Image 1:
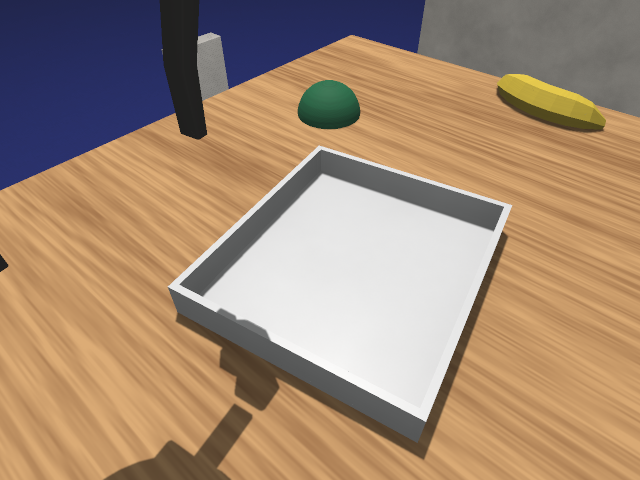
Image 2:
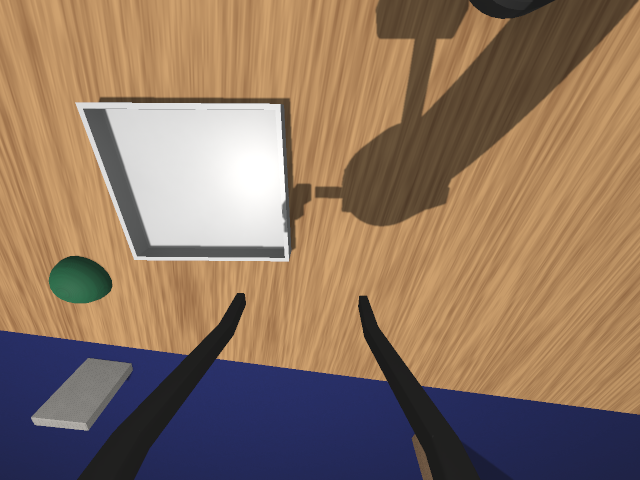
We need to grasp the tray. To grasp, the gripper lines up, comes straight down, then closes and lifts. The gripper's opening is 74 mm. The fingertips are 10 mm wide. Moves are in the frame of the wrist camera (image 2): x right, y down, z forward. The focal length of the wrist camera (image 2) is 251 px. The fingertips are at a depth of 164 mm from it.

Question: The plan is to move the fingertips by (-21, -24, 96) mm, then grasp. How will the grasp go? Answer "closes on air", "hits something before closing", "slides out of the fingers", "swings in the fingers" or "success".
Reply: hits something before closing

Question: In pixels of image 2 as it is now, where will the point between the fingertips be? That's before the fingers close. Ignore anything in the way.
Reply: (288, 254)

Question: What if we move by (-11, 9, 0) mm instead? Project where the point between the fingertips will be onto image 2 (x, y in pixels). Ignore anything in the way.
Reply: (285, 314)

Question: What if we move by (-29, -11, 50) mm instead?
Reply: (273, 273)
